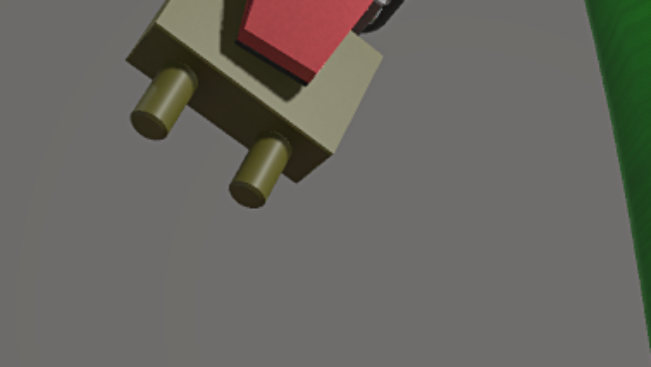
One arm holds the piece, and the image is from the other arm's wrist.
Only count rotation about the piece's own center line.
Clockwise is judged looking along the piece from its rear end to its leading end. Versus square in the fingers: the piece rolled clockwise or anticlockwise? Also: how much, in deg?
5° anticlockwise
